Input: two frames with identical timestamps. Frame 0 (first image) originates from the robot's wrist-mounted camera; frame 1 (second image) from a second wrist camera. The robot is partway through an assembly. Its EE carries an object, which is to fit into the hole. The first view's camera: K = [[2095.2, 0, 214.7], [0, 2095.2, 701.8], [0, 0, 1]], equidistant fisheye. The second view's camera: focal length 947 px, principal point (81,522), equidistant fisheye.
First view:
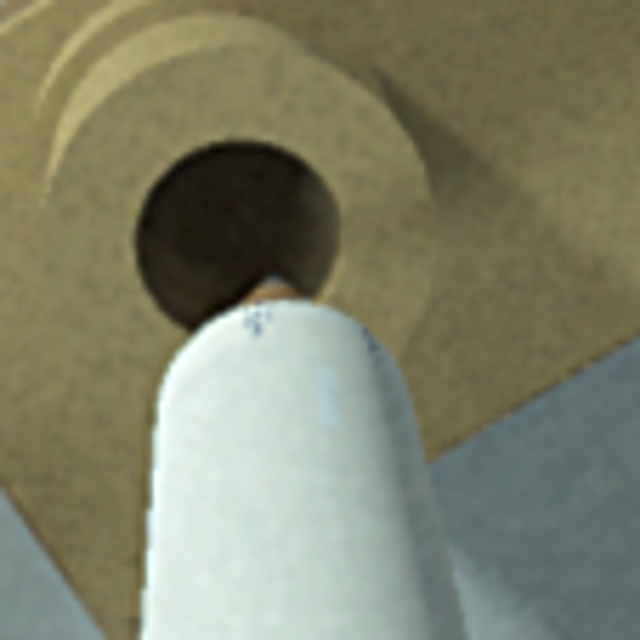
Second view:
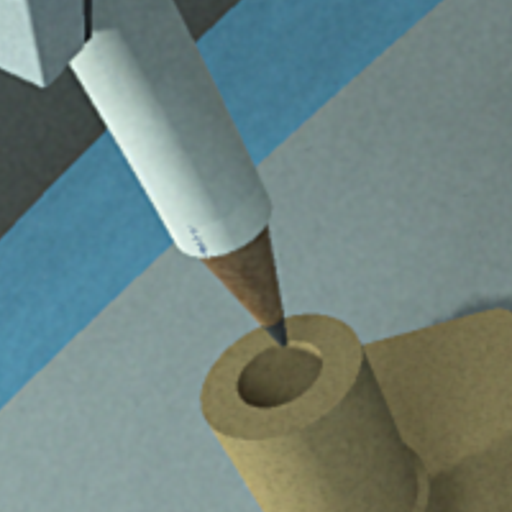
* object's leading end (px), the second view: (283,343)
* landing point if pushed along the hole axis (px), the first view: (267,273)
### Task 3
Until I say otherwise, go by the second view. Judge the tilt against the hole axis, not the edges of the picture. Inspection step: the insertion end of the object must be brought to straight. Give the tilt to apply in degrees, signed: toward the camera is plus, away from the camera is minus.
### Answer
6.5°
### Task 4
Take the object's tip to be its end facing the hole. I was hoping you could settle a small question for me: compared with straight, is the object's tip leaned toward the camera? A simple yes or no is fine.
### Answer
No
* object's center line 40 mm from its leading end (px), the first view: (295,538)
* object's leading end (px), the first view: (273,287)
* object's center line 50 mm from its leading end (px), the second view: (139,64)
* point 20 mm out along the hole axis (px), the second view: (224,274)
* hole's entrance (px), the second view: (279,373)
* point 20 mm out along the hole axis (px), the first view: (262,303)
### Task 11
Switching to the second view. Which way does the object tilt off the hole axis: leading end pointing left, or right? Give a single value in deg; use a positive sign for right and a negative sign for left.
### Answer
-1.4
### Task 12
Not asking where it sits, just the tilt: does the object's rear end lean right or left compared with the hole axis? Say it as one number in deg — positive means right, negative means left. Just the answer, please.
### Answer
1.4
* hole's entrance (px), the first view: (240,243)
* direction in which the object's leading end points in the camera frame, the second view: [0.46, 0.52, 0.72]
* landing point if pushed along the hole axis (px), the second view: (295,366)
